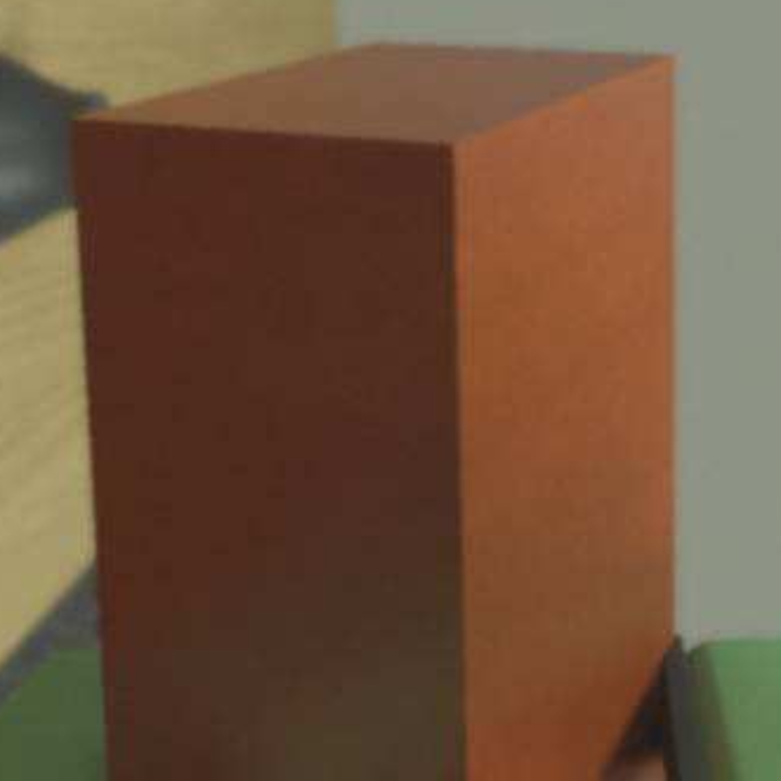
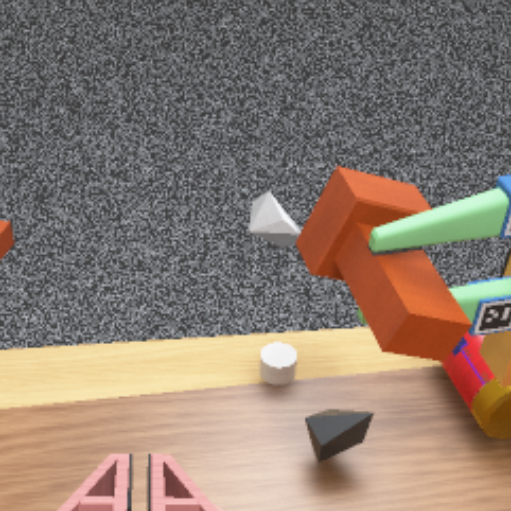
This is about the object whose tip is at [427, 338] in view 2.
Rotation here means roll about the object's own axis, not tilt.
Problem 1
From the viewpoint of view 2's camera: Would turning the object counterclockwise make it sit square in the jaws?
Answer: Yes
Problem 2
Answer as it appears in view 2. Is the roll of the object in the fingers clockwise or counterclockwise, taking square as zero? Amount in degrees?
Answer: 22.4° clockwise
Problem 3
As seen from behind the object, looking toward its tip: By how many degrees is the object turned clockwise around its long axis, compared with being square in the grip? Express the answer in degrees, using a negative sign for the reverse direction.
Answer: -22.4
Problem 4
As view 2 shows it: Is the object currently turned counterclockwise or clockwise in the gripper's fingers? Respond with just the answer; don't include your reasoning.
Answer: Clockwise
